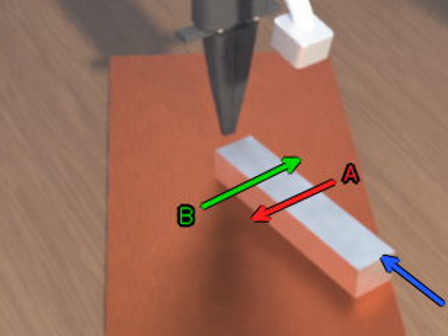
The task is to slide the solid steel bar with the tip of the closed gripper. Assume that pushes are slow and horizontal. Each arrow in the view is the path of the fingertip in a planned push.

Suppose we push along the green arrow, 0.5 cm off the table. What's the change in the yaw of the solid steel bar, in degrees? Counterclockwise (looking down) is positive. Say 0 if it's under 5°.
-37
